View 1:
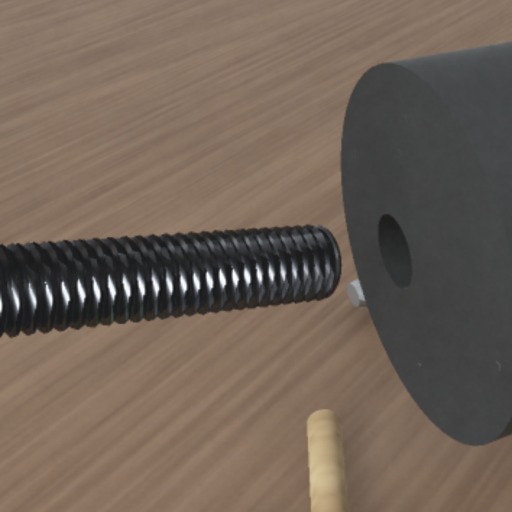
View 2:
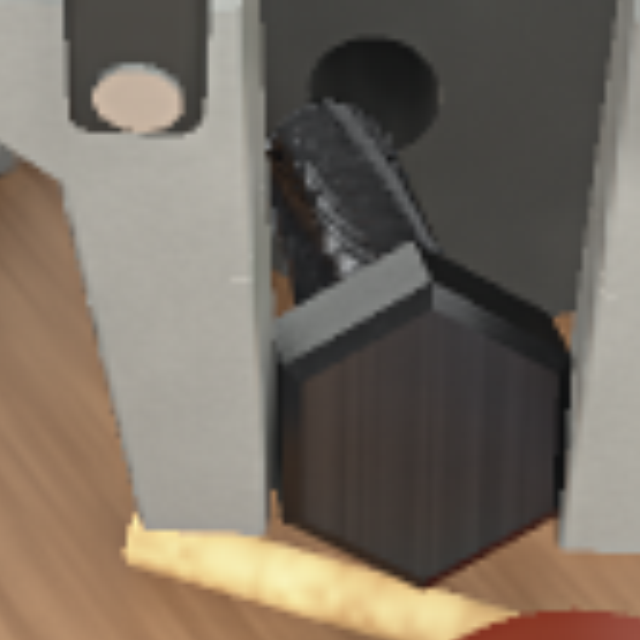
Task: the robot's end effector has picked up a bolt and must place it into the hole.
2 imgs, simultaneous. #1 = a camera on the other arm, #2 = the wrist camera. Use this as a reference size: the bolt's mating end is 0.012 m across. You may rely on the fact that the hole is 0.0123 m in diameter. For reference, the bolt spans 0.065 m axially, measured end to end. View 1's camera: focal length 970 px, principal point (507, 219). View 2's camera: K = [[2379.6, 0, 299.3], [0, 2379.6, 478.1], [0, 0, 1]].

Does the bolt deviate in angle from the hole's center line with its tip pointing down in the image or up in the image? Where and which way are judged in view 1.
down

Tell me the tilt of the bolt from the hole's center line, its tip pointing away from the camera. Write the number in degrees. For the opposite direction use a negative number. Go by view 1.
16

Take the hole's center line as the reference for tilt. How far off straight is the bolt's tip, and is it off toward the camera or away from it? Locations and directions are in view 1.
16°, away from the camera

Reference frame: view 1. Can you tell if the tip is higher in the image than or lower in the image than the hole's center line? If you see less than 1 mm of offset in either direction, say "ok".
higher

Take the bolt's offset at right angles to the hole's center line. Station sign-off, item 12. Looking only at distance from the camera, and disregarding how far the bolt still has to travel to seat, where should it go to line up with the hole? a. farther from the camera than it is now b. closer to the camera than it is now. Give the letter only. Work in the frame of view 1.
b

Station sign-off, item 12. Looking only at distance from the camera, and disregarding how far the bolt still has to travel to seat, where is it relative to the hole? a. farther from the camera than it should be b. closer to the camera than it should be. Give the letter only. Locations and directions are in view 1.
a
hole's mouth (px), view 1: (394, 251)
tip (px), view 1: (321, 261)
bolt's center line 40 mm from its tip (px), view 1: (53, 286)
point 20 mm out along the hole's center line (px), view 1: (272, 284)
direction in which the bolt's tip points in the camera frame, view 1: [0.72, -0.05, 0.69]
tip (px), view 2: (326, 163)
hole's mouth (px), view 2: (373, 96)
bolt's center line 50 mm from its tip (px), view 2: (398, 363)
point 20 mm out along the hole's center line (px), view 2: (363, 215)
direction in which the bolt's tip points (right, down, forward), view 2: [-0.09, -0.40, 0.91]
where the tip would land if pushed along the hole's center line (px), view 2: (333, 101)
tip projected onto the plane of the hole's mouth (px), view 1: (384, 245)

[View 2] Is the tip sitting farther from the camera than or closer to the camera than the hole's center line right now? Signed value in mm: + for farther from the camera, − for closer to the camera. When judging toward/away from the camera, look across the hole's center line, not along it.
1.0
